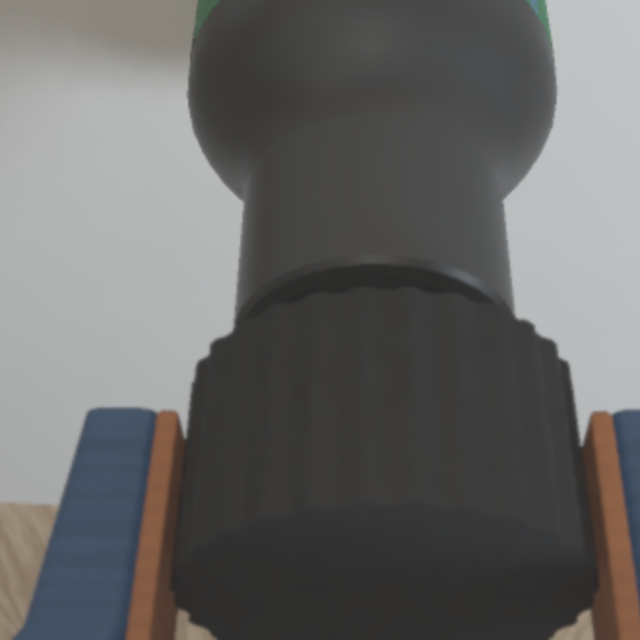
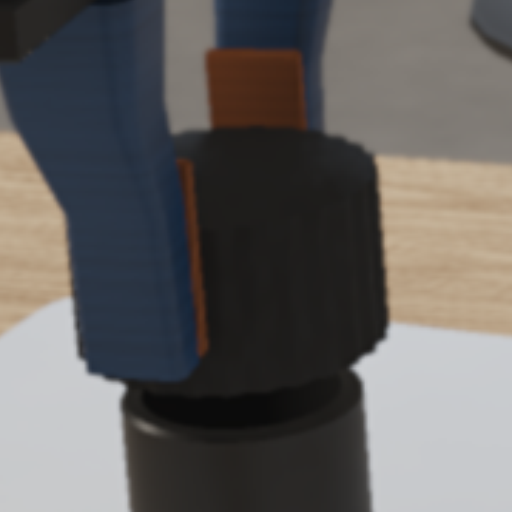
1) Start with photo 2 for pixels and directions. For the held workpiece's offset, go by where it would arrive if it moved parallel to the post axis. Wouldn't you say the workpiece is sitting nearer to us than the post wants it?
No

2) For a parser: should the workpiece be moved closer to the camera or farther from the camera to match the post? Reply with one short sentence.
It should be moved closer to the camera.

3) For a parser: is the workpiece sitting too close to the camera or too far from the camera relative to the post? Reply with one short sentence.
It is too far from the camera.
